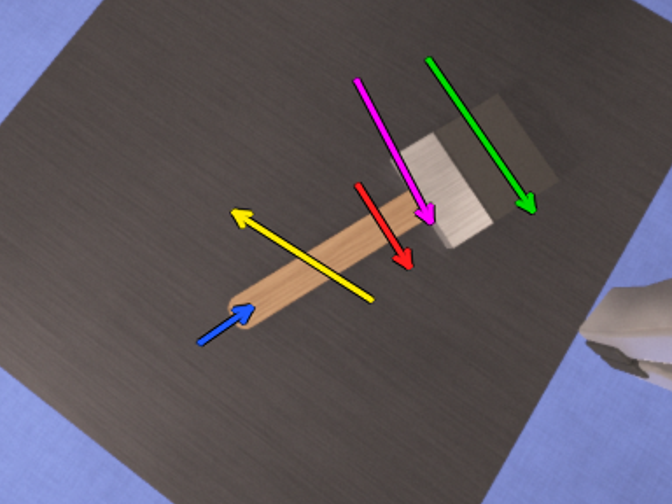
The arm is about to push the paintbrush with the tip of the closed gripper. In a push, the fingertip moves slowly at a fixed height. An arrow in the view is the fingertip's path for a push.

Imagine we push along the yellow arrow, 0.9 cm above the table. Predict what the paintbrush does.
It slides, and turns clockwise by about 30° (seen from above).

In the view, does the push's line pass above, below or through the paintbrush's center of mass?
Below it

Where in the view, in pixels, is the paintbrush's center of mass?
(420, 202)

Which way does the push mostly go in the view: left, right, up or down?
left

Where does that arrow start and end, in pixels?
From (371, 299) to (234, 212)
